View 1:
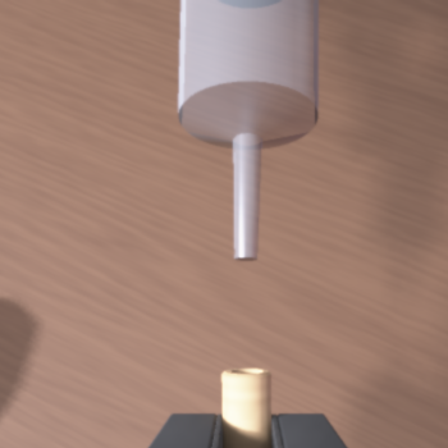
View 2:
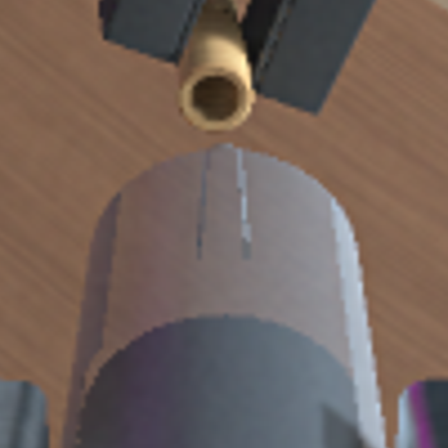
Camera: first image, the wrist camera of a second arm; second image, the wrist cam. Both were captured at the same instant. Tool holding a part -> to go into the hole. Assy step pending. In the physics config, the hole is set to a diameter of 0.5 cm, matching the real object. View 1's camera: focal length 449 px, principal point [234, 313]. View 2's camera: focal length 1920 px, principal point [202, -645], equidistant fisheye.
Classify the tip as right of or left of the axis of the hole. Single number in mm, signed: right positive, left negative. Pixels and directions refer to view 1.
0.0
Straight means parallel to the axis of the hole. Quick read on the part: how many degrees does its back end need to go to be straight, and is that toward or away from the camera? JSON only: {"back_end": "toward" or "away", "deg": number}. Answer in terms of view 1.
{"back_end": "toward", "deg": 4}
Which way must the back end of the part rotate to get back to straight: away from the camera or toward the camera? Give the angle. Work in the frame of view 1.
Toward the camera, 4°
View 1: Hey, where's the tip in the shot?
[246, 259]
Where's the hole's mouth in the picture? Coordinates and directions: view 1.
[246, 371]
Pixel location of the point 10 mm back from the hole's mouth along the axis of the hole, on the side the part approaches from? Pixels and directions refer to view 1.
[246, 305]
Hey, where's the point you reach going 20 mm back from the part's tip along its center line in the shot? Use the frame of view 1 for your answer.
[247, 130]
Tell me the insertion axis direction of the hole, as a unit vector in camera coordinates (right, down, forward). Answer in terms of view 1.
[0.01, 1.00, 0.01]
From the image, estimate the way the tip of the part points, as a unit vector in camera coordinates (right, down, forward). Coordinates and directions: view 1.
[-0.02, 1.00, -0.06]
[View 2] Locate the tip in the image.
[222, 159]
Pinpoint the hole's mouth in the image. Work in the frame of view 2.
[215, 98]
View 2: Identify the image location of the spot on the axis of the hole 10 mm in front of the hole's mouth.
[219, 133]
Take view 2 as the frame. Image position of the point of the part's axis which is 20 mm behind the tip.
[222, 259]
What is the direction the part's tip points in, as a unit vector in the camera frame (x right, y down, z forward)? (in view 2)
[0.01, 0.00, 1.00]
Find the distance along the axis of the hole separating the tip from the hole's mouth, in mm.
17.0
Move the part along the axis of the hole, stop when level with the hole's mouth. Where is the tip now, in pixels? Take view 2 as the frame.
[215, 98]
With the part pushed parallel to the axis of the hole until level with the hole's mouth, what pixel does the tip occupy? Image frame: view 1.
[246, 371]
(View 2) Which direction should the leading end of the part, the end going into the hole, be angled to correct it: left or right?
left
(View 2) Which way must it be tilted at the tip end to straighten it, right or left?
left
